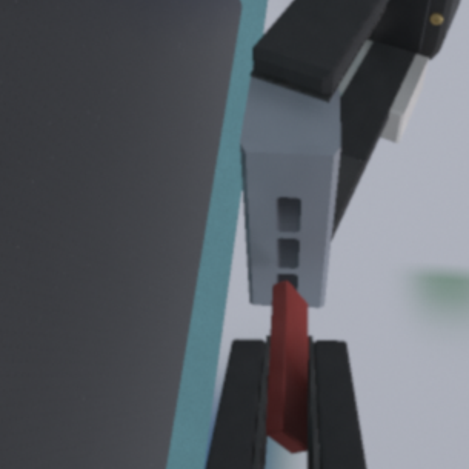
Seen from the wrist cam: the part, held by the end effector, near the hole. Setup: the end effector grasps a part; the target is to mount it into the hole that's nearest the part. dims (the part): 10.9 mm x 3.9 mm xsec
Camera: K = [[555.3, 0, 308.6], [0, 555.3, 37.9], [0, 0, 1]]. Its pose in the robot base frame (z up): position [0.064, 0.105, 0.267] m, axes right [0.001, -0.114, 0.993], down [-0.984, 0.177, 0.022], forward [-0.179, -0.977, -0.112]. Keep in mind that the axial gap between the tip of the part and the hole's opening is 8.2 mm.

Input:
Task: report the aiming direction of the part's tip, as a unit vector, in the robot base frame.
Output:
[0.44, -0.89, -0.11]
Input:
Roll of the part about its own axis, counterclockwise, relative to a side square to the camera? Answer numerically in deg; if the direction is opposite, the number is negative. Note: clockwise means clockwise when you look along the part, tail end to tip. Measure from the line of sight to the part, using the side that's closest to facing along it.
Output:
+26.9
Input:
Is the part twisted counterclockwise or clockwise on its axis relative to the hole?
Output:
Counterclockwise
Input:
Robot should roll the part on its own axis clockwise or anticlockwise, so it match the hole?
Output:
clockwise
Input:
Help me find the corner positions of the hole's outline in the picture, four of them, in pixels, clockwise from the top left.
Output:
[275, 237], [300, 238], [298, 269], [275, 268]
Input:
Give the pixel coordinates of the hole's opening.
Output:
[287, 253]
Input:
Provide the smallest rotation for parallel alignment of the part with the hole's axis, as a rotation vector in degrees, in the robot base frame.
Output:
[-1, -1, 1]
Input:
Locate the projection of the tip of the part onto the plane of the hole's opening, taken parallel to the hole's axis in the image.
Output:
[292, 259]
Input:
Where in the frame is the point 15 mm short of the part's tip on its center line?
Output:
[289, 366]
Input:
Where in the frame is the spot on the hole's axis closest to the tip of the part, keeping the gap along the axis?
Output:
[285, 288]
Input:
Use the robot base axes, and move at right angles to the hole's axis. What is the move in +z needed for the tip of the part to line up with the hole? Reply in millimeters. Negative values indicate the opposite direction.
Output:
-1.0
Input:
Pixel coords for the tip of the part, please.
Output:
[290, 293]
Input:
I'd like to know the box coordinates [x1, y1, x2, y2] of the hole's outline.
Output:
[275, 237, 300, 269]
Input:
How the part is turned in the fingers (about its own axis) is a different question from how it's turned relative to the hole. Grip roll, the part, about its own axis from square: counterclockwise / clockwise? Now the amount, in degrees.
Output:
27.0° counterclockwise
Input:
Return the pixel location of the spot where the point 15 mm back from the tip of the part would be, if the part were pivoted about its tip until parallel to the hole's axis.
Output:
[286, 367]
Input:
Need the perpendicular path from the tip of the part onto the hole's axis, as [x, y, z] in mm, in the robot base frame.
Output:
[1.9, 1.0, -1.0]
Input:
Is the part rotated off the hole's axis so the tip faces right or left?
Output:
Left
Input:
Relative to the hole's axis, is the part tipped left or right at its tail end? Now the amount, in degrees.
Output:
1.6° right
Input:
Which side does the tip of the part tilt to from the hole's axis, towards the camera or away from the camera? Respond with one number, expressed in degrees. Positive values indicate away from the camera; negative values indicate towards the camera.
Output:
+1.2
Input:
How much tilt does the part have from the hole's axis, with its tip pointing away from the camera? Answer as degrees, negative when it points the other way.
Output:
+1.2
